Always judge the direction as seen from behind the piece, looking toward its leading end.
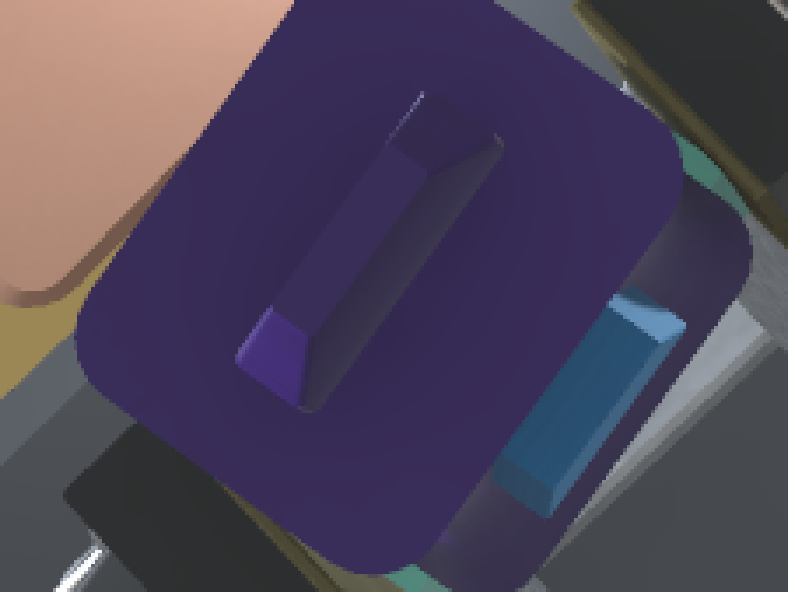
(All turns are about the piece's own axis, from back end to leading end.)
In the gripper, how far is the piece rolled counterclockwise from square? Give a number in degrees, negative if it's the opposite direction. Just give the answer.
-11
